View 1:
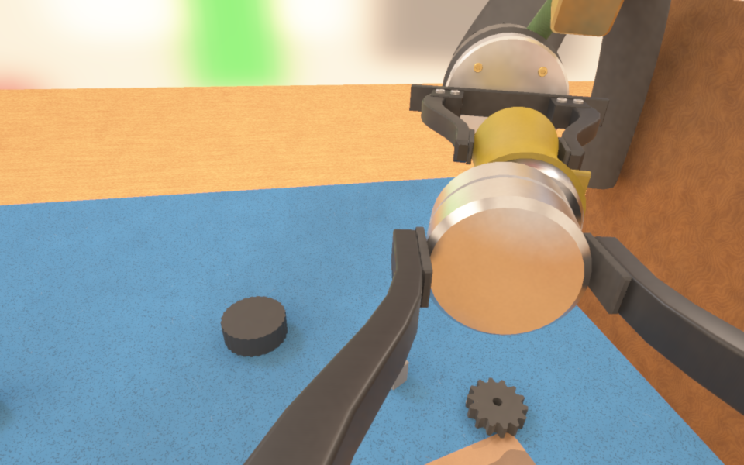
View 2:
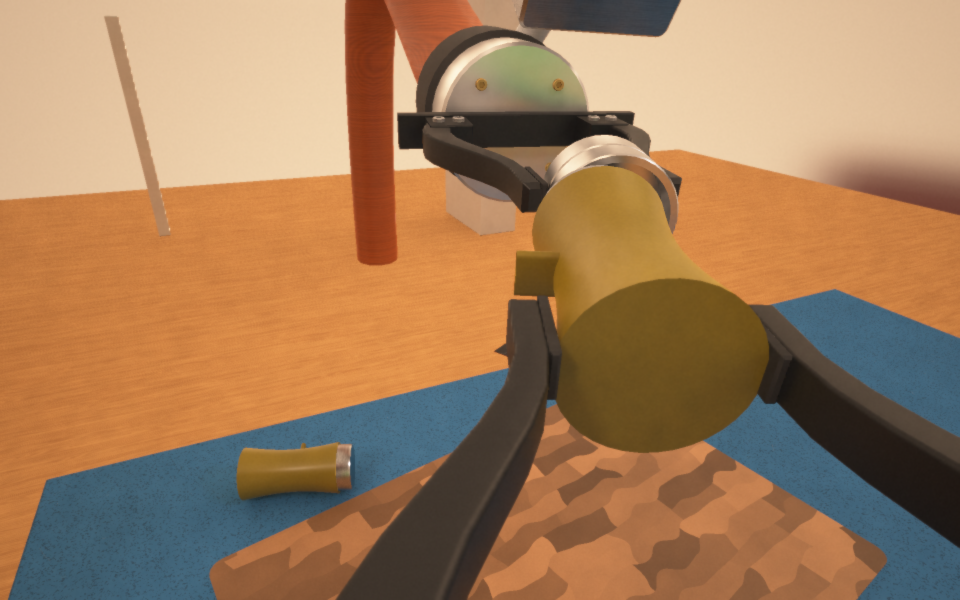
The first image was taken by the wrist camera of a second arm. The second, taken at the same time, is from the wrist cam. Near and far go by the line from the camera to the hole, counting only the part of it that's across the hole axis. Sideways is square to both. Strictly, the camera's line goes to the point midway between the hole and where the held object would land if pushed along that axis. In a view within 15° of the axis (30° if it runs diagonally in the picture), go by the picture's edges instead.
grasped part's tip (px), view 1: (521,224)
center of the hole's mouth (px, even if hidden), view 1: (498,226)
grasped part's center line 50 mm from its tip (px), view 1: (515,164)
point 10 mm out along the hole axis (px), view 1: (496,211)
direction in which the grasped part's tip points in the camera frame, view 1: [-0.25, 0.47, -0.85]
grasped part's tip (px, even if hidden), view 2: (593,219)
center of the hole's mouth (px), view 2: (613,219)
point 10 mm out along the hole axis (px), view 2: (622,233)
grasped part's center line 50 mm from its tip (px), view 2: (632,312)
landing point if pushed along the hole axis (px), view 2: (591,216)
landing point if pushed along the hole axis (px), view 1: (522,227)
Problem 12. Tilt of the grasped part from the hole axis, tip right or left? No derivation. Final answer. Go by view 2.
right
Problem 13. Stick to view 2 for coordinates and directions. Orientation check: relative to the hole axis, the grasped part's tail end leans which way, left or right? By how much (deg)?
left, 2°
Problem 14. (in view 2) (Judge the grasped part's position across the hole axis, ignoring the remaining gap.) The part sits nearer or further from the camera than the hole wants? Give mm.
Nearer, 3.9 mm.
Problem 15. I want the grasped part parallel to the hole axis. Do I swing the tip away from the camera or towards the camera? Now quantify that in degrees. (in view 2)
towards, 1°
